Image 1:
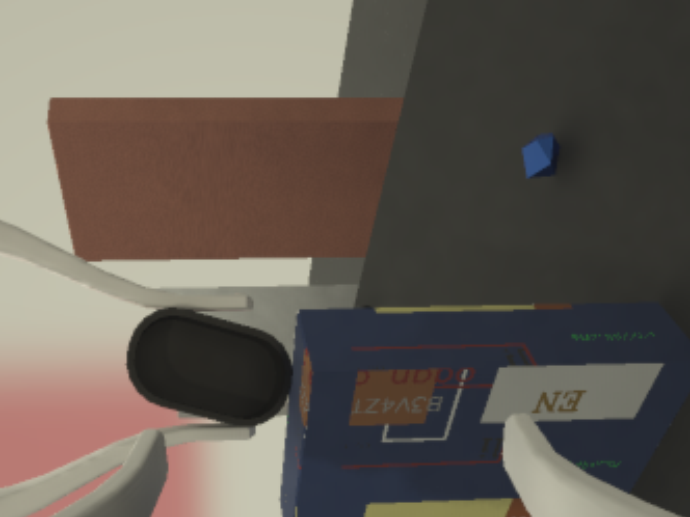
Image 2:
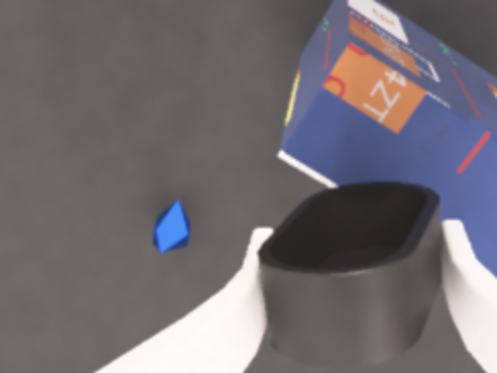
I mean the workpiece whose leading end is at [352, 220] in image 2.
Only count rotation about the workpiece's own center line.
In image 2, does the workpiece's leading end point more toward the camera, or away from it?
toward

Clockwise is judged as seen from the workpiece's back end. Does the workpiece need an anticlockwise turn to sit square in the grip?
no

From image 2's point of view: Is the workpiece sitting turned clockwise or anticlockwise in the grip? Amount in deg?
clockwise, 16°

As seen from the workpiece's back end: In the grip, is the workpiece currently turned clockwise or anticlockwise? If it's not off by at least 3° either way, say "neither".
anticlockwise
